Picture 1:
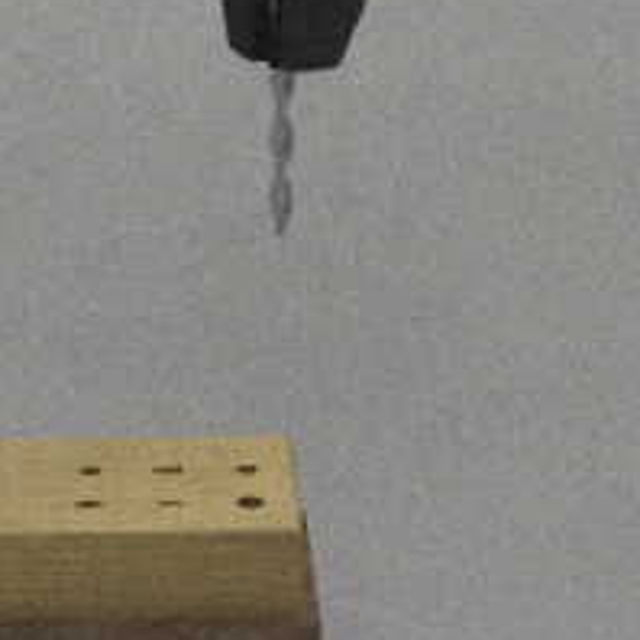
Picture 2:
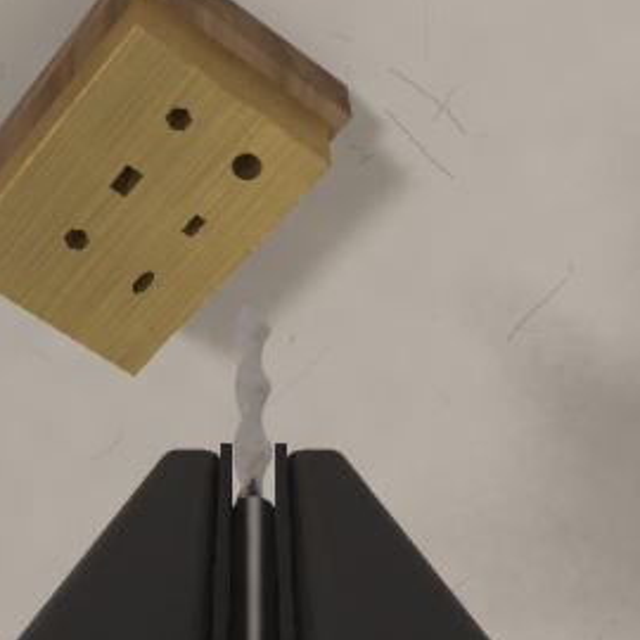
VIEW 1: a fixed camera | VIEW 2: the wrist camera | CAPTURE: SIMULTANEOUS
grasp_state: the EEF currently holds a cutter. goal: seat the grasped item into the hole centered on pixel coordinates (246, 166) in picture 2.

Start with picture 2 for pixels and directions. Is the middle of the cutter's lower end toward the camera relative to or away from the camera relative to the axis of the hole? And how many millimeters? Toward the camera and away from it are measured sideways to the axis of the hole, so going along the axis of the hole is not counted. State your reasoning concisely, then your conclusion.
Picture 2: leading end at (253, 317), hole at (246, 166)
Picture 1: leading end at (280, 232), hole at (250, 502)
Let g be the gap along the axis, d the offset away from picture 2's camera, and s the offset to the right in picture 2
s ≈ 0.9 mm
In picture 2 it looks 15.4 mm out along the axis: 0.47 g + 0.88 d = 15.4
In picture 1 it looks 38.4 mm out along the axis: 0.9 g - 0.28 d - 0.33 s = 38.4
Solving: g = 41.5 mm, d = -4.7 mm
Answer: 4.7 mm toward
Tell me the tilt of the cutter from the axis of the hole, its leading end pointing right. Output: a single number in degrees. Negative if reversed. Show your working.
Leading end at (253, 317)
30 mm back along its center line: (253, 530)
If it were straight, that would be at (253, 531)
The difference has a component of 0.1 px left
At about 12.38 px/mm, that's 0.1 / 12.38 = 0.0 mm
Its tail end leans asin(0.0 / 30) = 0° that way
Answer: 0
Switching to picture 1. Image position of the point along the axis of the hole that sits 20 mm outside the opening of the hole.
(251, 376)
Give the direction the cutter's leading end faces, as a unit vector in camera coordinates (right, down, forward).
[0.00, 0.95, 0.32]
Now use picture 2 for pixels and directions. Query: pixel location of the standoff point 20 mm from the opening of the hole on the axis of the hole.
(246, 245)
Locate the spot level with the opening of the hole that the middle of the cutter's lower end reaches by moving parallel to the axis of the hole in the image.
(253, 136)
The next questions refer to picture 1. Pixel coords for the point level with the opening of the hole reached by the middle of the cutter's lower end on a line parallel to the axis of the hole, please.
(277, 495)
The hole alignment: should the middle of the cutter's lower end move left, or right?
left
